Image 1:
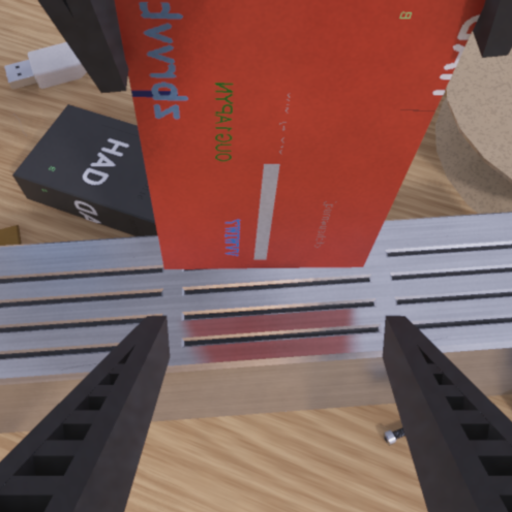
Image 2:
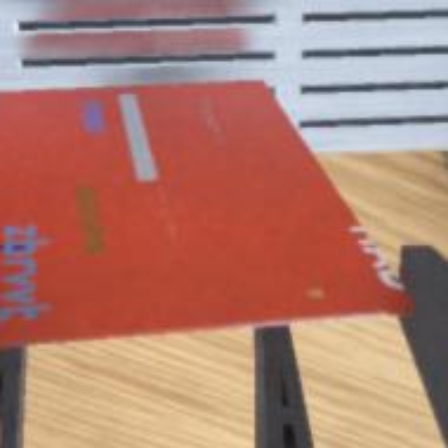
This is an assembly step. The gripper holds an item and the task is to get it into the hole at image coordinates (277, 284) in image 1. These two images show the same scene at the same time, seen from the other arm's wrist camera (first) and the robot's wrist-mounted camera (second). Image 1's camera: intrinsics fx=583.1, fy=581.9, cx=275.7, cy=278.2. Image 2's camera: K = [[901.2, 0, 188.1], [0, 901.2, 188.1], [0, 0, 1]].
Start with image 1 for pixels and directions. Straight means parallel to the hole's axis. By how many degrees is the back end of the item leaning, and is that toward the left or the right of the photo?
5°, toward the right.
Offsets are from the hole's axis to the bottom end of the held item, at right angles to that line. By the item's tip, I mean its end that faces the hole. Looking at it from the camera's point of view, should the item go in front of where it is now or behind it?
behind
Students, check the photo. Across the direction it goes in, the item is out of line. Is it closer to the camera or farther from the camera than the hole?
Closer
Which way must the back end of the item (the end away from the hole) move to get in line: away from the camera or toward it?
Away from the camera
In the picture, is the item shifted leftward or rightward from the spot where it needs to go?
It's shifted leftward.
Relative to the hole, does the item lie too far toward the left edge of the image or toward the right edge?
It lies too far toward the left edge.
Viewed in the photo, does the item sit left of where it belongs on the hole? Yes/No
Yes
